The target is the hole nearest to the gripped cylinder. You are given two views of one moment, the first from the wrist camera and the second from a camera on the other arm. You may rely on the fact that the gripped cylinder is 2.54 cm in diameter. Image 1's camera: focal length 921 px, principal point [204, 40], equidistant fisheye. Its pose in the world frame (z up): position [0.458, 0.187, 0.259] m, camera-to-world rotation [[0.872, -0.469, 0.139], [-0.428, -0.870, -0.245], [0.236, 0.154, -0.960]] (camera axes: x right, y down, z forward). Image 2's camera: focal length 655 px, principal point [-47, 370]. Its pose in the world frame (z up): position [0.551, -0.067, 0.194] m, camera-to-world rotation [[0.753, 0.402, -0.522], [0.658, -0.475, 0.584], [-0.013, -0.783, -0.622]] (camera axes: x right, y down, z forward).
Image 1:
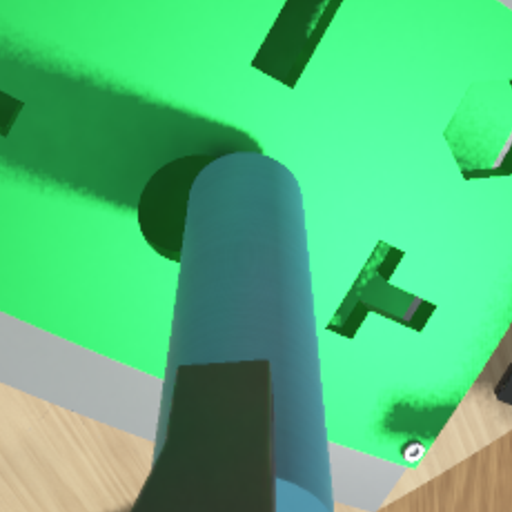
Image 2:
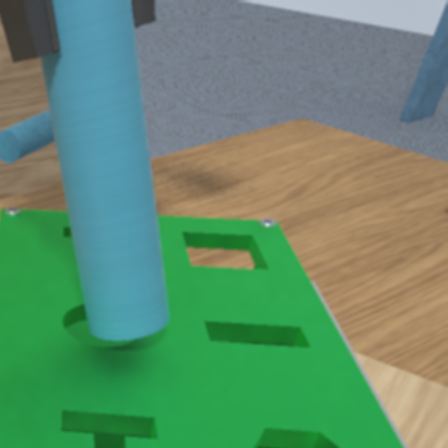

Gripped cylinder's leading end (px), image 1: [246, 204]
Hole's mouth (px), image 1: [195, 210]
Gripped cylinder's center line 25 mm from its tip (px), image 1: [245, 262]
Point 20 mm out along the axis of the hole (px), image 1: [217, 241]
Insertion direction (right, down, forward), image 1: [-0.24, -0.15, 0.96]
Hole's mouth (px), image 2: [101, 323]
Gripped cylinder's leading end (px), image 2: [128, 322]
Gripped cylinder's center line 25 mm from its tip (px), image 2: [117, 249]
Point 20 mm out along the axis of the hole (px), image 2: [109, 272]
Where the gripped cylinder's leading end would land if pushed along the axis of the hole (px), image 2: [125, 337]
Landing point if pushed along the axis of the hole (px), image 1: [238, 195]

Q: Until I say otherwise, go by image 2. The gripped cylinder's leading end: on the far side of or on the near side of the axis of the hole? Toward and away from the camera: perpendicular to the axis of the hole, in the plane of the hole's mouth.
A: Near side

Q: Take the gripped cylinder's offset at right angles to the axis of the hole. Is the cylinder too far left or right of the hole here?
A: right

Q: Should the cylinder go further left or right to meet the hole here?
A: left

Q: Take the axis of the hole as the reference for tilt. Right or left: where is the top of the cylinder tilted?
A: left

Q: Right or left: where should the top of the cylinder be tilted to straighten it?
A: right

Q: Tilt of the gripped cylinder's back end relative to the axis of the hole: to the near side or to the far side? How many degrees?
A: Far side, 8°
